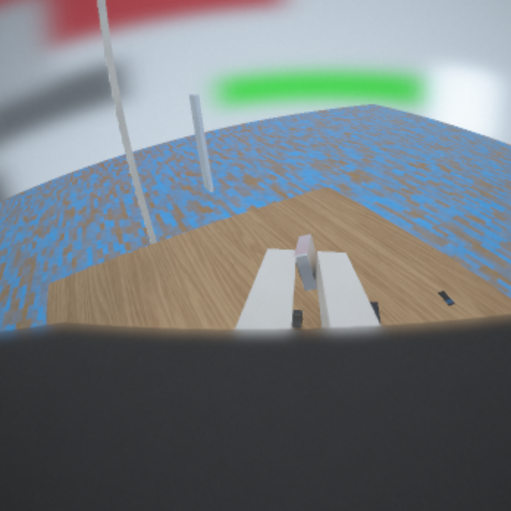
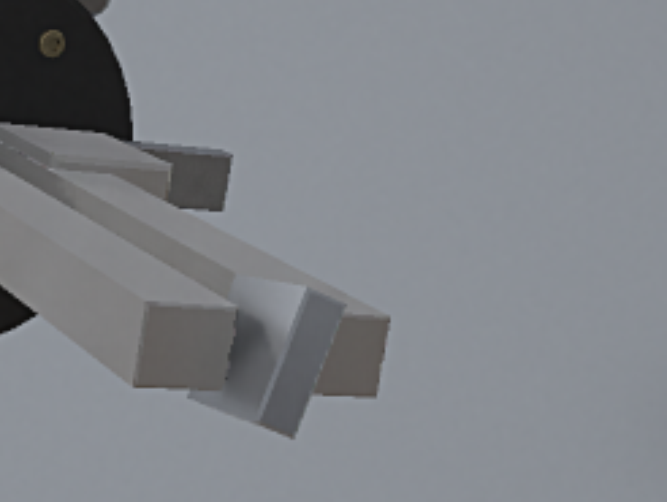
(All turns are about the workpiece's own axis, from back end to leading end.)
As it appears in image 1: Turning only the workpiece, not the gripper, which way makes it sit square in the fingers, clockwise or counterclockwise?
Clockwise
